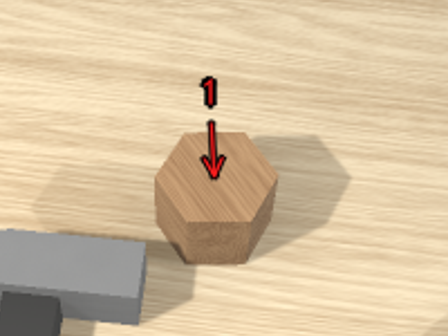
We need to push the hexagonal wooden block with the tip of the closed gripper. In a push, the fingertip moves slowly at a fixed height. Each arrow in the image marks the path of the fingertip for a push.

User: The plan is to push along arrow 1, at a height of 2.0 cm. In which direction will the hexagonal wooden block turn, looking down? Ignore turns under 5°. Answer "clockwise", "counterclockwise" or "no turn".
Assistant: no turn
